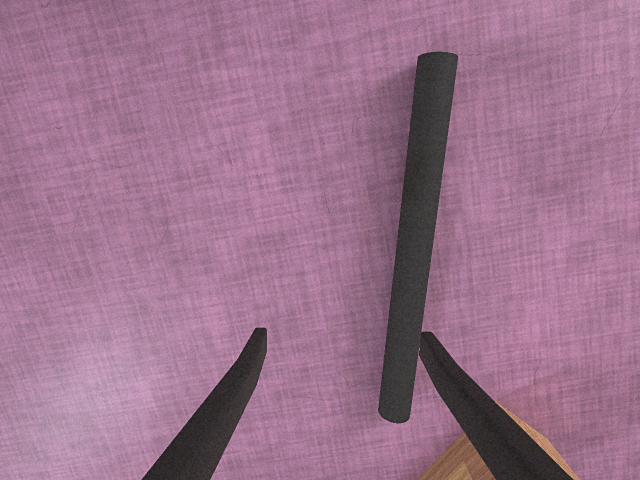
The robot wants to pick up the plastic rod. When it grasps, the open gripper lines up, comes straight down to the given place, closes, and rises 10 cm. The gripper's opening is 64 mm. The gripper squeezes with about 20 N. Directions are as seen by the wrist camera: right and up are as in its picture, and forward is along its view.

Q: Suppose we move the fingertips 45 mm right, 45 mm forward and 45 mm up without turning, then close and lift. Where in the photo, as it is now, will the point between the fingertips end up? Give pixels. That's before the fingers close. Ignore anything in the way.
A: (420, 236)

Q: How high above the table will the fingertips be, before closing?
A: 9 mm

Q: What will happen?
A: It's held firmly, and lifts cleanly.

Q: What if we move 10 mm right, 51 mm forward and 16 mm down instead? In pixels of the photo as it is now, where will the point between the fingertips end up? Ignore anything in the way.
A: (354, 345)

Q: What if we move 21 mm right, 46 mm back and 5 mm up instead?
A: (425, 370)

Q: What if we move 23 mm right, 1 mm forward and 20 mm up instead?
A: (396, 293)

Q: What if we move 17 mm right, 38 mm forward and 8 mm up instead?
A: (370, 307)

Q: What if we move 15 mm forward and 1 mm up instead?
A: (341, 331)

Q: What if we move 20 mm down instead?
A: (343, 391)

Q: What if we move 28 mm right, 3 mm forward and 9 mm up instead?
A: (409, 320)
